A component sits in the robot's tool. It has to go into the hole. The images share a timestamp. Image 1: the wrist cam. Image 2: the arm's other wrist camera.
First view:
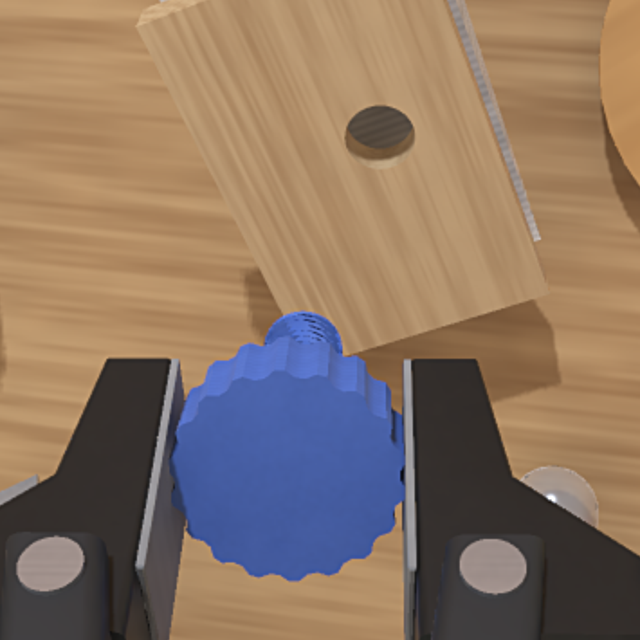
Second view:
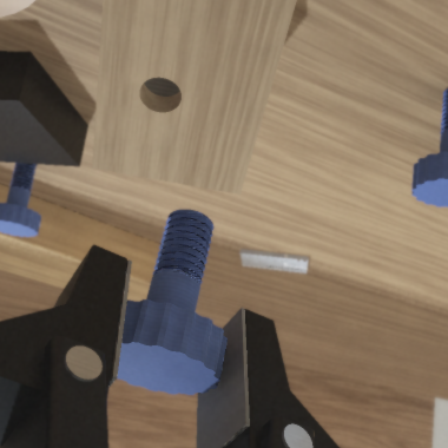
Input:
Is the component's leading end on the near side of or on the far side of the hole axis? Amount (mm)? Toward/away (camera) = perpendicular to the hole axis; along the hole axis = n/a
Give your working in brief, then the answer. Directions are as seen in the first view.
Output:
The first view: tip at [303, 346], hole at [380, 137]
The second view: tip at [190, 221], hole at [160, 95]
Let g be the gap along the axis, d the offset away from the first view's camera, and s the offset to the right in the first view
s ≈ -7.4 mm
In the first view it looks 20.4 mm out along the axis: 0.45 g + 0.89 d + 0.05 s = 20.4
In the second view it looks 18.9 mm out along the axis: 0.6 g - 0.74 d - 0.29 s = 18.9
Solving: g = 34.9 mm, d = 5.7 mm
So: 5.7 mm to the far side
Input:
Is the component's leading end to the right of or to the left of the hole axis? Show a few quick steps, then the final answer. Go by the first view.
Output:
Tip at [303, 346], hole at [380, 137]
Gap along the axis ≈ 34.8 mm
Pushed straight in, it lands at [317, 177]
Its miss has a component of 61.4 px left
Scale that way ≈ 8.27 px/mm
Offset = 61.4 / 8.27 = 7.4 mm
So: Left
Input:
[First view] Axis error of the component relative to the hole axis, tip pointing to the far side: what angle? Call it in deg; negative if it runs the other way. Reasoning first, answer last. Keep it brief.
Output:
If it were straight, the component would be seen about 36° from end-on
It's seen about 24° from end-on
Its tail end leans 36 - 24 = 12° to the near side, so its tip points to the far side
So: +12
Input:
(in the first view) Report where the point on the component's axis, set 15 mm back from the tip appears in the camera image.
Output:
[295, 415]
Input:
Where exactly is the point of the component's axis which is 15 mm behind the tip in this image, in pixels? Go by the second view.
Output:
[171, 301]
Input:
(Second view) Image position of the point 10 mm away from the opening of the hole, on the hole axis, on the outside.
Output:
[154, 127]
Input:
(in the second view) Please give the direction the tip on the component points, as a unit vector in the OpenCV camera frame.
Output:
[0.19, -0.84, 0.50]
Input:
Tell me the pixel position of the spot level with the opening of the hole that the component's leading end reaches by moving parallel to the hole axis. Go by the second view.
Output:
[207, 94]
